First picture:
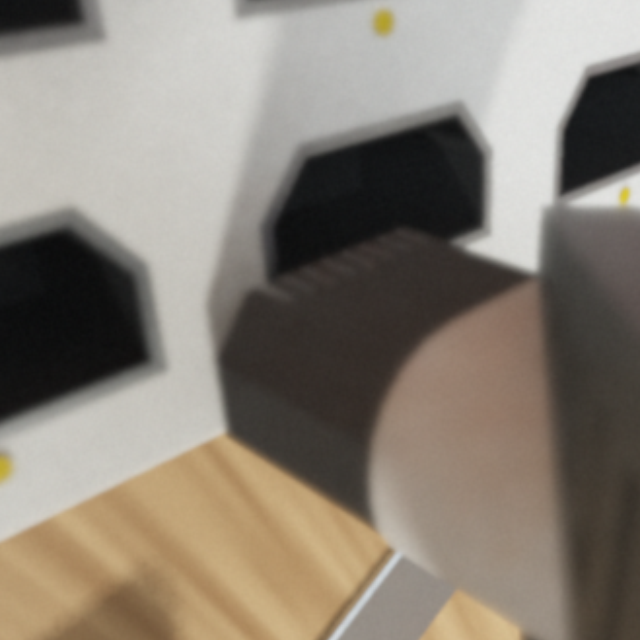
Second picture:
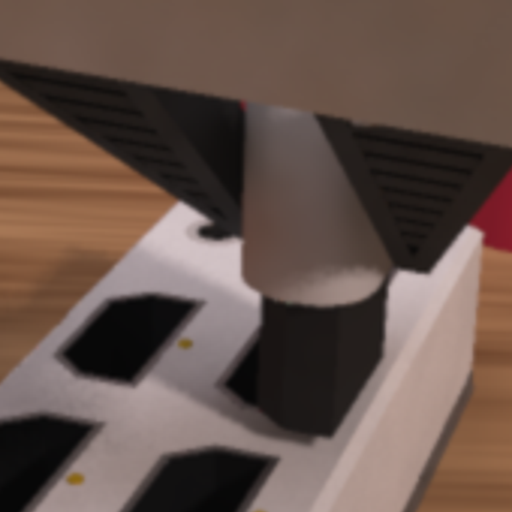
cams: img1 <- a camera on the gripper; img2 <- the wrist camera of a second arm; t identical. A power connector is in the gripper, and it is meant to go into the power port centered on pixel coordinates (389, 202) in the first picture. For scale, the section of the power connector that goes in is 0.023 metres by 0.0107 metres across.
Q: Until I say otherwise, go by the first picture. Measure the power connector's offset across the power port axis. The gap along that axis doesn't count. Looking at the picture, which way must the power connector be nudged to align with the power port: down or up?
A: Up
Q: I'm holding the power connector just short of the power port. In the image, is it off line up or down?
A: down
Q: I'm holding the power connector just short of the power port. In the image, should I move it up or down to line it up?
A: up
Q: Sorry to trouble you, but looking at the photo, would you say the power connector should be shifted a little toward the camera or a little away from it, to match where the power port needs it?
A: away
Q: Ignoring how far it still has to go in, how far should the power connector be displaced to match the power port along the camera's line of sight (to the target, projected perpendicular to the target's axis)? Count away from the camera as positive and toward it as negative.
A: +3 mm
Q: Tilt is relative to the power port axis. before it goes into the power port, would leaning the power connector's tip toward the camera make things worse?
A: yes
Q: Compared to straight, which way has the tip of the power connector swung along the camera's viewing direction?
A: Toward the camera
